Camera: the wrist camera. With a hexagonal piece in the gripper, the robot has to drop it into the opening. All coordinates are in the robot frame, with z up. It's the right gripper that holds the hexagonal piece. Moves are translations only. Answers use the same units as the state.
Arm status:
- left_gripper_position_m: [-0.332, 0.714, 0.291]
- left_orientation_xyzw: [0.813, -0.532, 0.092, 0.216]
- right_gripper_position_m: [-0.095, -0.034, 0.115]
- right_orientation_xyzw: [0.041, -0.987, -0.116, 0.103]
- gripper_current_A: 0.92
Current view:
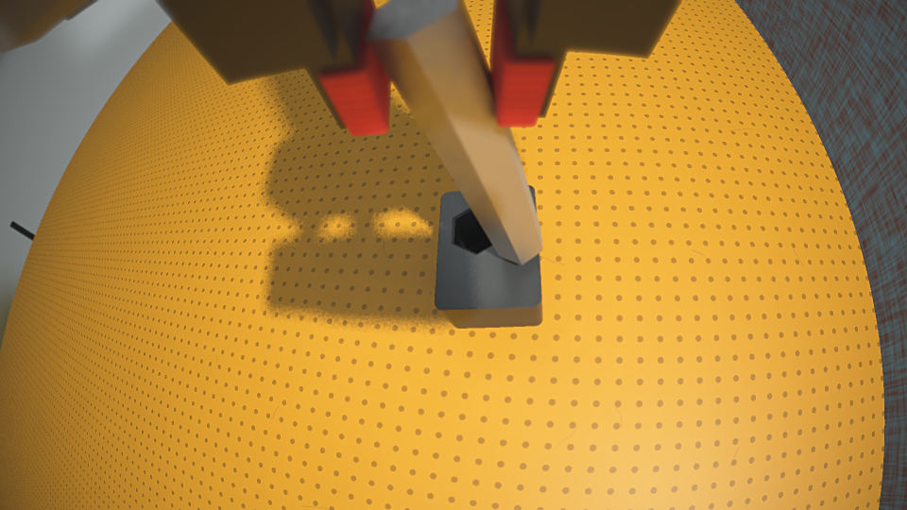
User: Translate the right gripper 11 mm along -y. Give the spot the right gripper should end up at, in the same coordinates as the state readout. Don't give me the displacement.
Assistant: [-0.095, -0.045, 0.115]
